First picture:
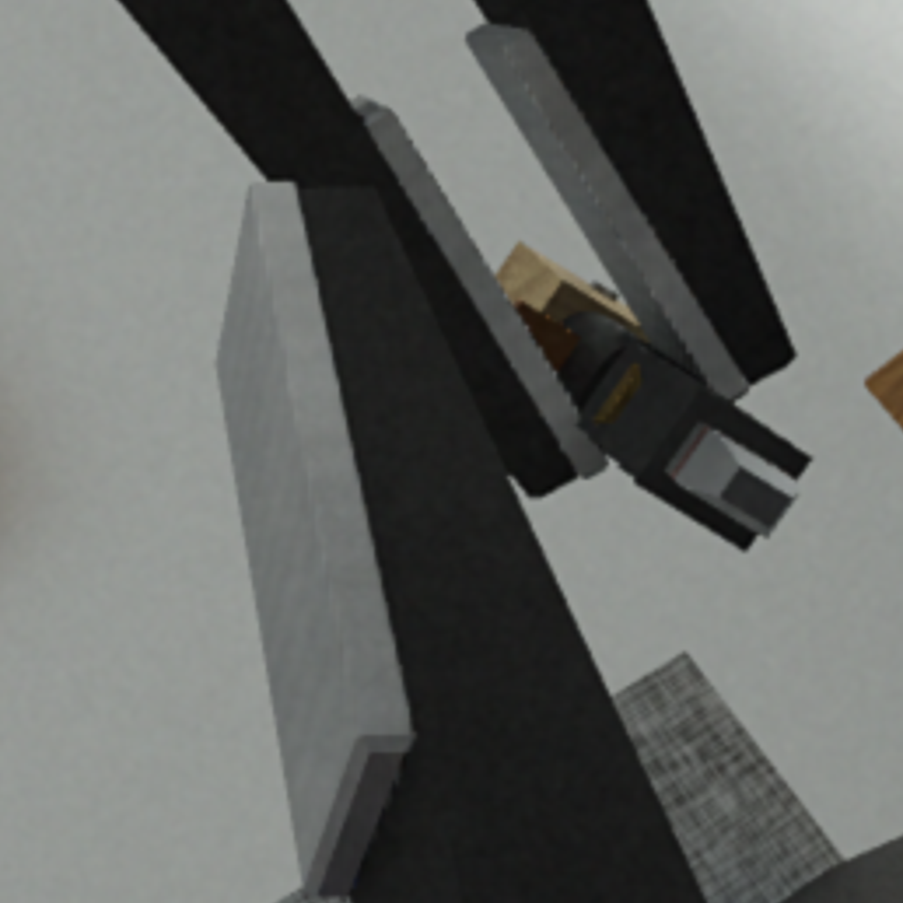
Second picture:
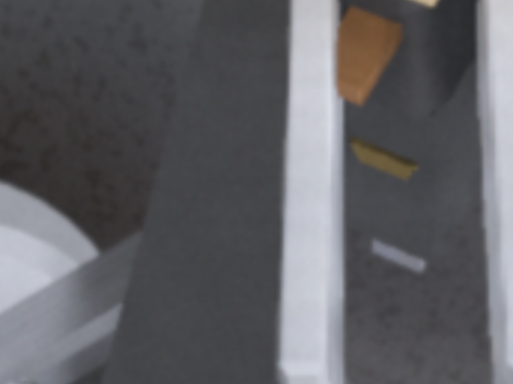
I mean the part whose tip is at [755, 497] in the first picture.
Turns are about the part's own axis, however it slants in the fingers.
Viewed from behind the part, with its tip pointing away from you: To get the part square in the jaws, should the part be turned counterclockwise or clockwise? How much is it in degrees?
27° counterclockwise
